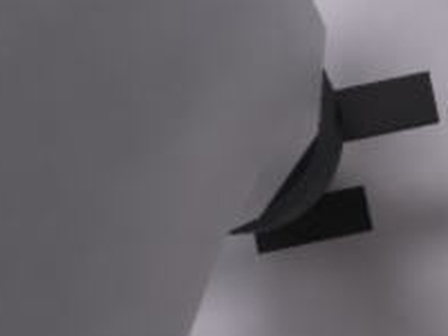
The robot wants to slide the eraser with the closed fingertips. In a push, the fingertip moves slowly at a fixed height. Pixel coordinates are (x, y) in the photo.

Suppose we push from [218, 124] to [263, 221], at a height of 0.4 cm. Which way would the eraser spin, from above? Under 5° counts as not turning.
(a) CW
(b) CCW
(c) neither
b
